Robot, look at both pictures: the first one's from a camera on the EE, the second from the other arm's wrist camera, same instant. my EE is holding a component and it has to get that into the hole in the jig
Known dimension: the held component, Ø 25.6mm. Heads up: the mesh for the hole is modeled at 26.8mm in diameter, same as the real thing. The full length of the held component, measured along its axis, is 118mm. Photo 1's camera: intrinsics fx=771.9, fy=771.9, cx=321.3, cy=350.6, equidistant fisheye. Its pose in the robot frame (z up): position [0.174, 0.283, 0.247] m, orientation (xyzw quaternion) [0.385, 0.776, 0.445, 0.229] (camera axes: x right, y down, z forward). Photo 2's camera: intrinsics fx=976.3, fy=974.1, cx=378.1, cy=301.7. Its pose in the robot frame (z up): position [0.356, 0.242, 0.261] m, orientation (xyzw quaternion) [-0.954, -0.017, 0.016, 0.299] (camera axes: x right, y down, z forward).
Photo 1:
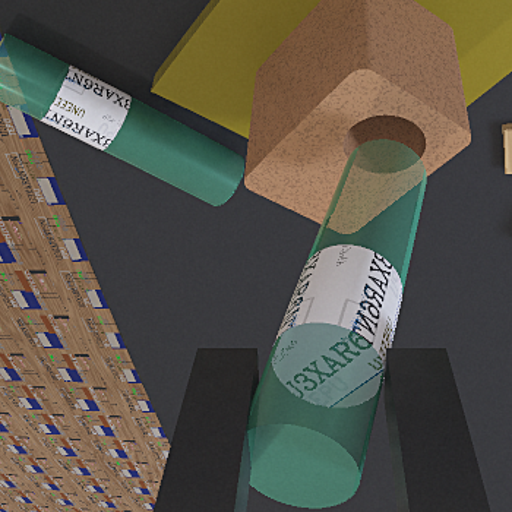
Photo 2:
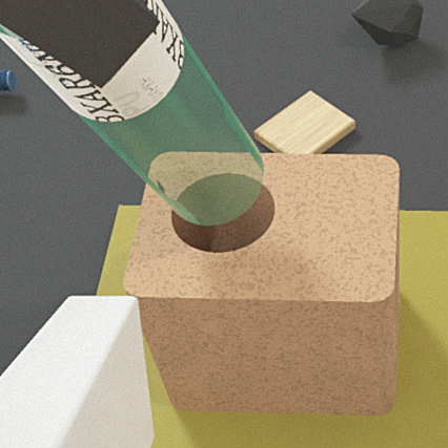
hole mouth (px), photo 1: (384, 145)
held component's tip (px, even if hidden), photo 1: (386, 174)
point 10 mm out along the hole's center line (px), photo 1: (385, 167)
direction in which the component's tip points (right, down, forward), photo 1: [0.21, -0.66, 0.72]
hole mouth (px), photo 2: (223, 211)
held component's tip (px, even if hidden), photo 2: (214, 178)
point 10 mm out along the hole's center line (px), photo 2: (217, 185)
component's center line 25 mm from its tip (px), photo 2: (180, 135)
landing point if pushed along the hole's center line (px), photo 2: (222, 212)
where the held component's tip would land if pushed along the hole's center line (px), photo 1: (384, 145)

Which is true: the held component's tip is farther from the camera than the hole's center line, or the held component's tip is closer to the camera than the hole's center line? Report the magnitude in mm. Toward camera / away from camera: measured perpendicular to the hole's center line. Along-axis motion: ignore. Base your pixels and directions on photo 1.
0.1 mm closer

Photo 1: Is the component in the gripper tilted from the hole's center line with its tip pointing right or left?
right

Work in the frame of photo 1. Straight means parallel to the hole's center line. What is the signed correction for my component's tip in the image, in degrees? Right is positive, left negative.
-9.7°

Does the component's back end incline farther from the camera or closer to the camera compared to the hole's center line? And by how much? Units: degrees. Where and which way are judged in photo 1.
18.5° closer

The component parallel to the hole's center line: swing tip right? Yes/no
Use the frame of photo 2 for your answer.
no

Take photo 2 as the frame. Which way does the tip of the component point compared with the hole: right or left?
Right
